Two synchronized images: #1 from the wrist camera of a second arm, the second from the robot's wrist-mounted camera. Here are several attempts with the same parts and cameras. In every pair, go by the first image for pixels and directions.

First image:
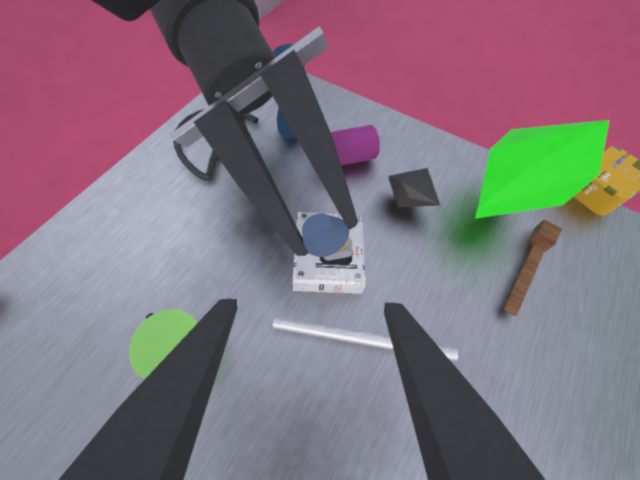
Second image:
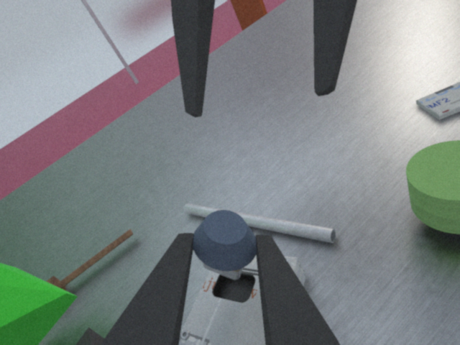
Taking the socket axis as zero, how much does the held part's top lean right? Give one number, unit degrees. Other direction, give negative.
-27

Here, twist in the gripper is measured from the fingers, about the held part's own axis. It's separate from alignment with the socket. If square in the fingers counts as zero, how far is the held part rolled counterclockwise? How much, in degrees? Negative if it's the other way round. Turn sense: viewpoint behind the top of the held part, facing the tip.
-21
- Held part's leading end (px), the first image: [339, 250]

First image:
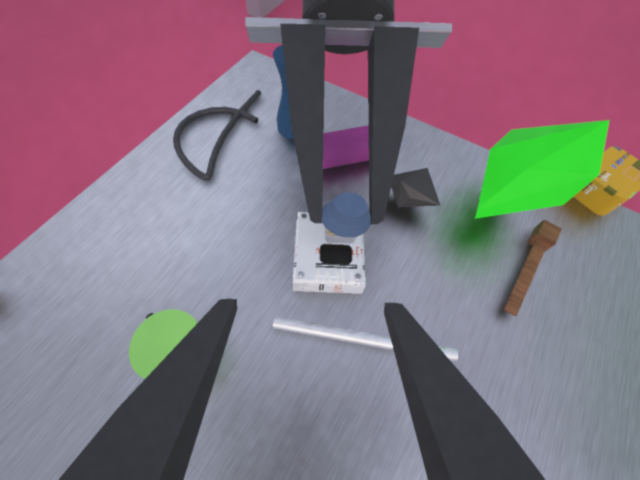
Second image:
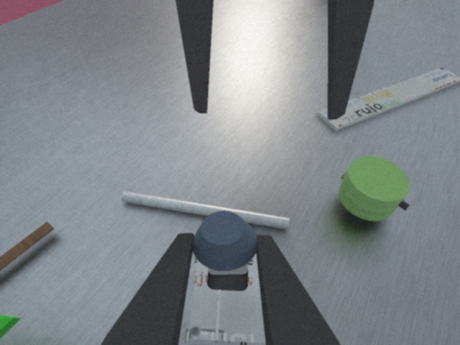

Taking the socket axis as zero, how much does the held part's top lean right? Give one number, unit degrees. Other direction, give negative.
5

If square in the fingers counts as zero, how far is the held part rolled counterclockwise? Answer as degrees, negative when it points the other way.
0
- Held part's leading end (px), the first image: [339, 235]

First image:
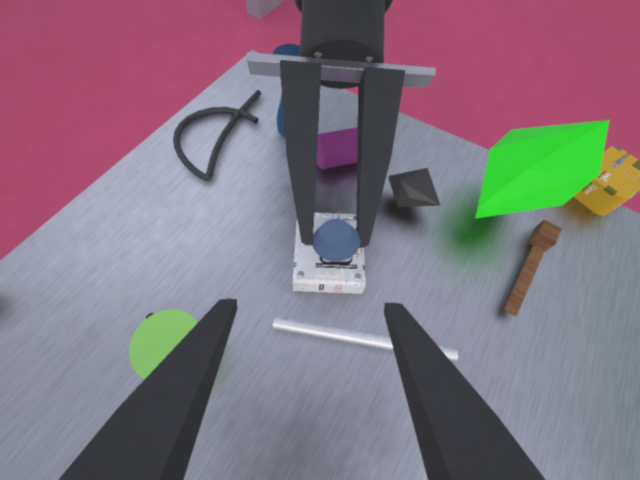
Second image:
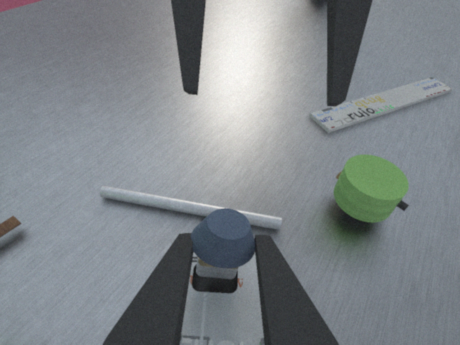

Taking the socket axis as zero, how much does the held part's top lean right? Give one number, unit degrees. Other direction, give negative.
-5

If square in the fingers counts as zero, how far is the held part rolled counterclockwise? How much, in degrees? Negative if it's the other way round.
1
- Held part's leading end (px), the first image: [336, 253]
